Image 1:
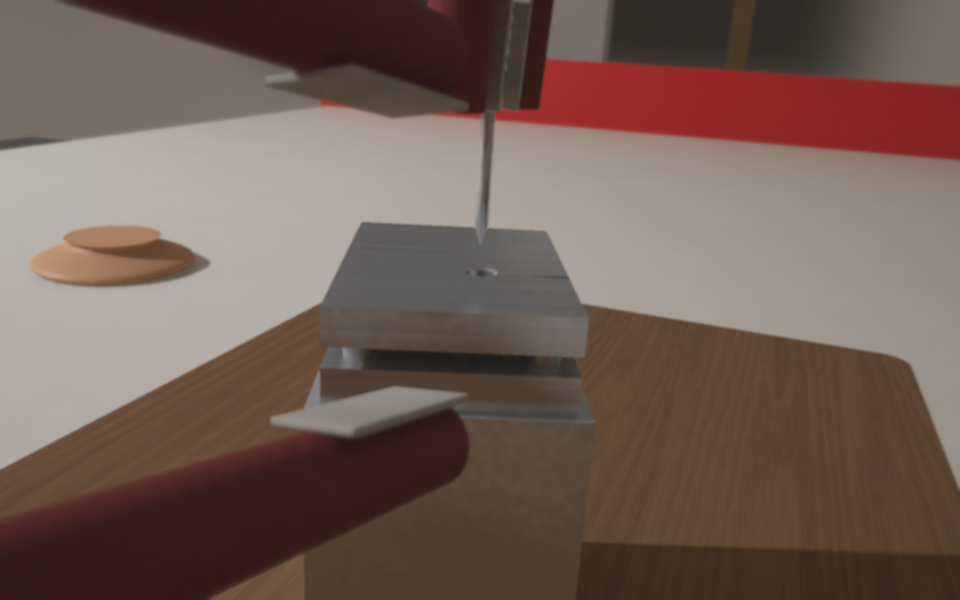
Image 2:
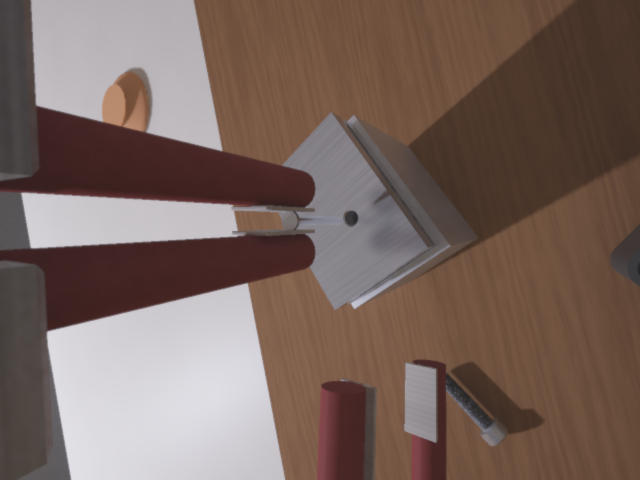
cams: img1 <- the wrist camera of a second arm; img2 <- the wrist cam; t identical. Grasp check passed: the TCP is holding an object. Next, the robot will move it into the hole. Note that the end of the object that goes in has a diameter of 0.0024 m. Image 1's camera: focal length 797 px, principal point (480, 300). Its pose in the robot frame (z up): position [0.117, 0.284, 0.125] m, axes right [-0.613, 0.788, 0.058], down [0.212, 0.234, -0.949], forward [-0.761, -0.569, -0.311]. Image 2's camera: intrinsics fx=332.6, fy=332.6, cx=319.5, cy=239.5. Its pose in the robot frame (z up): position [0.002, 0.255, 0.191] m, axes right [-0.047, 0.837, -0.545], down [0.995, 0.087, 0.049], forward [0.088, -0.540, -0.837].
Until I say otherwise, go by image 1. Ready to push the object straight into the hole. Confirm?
Yes. It's lined up and straight, so guide it straight in.
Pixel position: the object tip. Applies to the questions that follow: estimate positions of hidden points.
(480, 244)
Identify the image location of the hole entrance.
(480, 271)
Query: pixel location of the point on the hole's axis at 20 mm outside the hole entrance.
(486, 163)
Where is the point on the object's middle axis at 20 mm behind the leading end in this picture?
(487, 132)
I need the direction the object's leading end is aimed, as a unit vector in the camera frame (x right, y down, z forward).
[-0.06, 0.95, 0.31]
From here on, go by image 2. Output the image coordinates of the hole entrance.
(350, 218)
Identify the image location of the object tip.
(344, 220)
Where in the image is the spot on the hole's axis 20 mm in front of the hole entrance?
(320, 217)
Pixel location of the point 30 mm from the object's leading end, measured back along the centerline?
(290, 220)
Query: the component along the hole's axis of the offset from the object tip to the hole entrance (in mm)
5 mm
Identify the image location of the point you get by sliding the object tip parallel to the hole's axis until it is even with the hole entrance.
(351, 220)
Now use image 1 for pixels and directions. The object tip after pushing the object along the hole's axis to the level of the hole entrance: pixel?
(478, 272)
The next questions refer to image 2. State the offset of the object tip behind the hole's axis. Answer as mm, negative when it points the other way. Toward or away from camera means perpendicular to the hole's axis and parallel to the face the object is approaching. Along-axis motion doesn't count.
0
